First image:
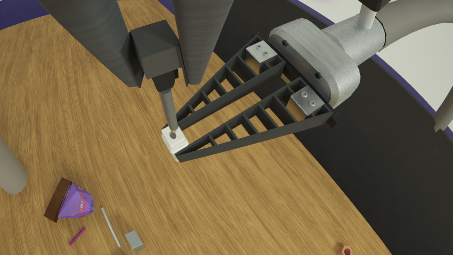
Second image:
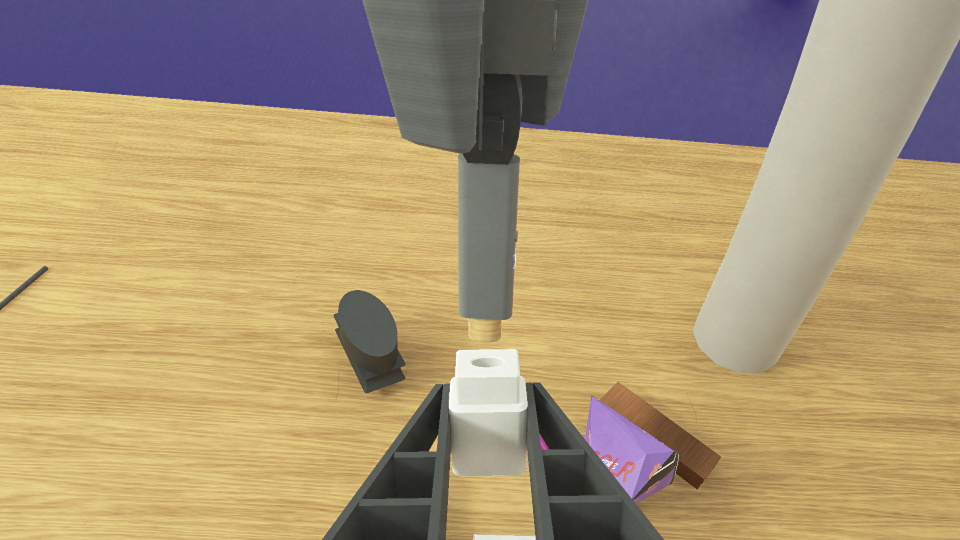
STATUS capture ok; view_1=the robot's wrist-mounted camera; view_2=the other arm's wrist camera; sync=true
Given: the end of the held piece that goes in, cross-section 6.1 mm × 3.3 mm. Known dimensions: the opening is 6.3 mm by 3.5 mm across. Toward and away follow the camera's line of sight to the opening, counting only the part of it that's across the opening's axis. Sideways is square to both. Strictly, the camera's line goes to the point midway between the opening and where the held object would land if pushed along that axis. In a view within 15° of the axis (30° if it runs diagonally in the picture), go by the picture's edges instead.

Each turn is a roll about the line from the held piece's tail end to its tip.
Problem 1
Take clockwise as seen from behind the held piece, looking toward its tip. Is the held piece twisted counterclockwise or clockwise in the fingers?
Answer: Counterclockwise
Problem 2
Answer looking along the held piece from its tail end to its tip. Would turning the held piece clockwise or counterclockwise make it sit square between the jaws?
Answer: Clockwise
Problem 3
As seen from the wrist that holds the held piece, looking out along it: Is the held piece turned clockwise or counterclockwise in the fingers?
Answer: Counterclockwise
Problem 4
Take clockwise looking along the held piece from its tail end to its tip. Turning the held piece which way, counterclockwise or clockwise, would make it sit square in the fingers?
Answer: Clockwise
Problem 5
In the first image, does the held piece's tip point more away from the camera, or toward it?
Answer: Away
